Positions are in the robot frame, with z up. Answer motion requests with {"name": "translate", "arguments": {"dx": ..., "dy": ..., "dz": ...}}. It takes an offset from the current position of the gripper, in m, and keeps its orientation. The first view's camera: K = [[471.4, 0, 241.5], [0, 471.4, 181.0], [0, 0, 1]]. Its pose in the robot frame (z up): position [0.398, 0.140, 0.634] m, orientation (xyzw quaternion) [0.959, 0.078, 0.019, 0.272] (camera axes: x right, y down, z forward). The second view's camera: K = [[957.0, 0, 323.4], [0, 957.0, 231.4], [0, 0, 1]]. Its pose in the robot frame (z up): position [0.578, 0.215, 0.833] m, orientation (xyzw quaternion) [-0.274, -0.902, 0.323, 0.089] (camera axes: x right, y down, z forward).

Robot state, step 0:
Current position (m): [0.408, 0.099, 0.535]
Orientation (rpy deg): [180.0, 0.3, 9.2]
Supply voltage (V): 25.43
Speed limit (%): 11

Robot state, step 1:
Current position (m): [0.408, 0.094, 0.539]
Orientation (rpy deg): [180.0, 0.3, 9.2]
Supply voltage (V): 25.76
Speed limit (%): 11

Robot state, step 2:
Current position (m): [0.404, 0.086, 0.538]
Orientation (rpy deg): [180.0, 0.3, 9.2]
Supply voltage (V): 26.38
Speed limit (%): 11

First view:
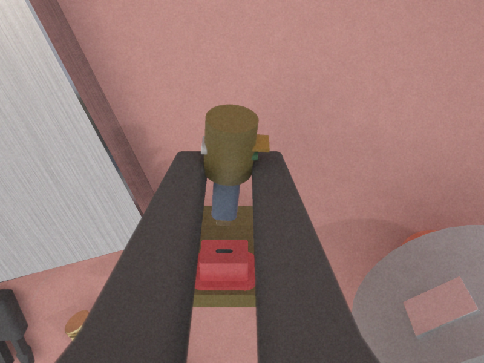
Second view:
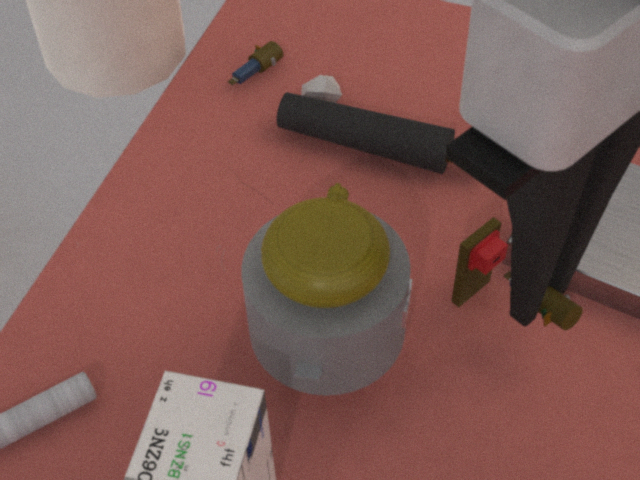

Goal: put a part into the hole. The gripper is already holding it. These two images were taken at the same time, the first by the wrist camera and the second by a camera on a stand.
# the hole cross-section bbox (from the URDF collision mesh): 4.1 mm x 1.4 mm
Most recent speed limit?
11%
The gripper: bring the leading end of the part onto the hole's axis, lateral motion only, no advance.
{"name": "translate", "arguments": {"dx": 0.000, "dy": 0.000, "dz": 0.004}}
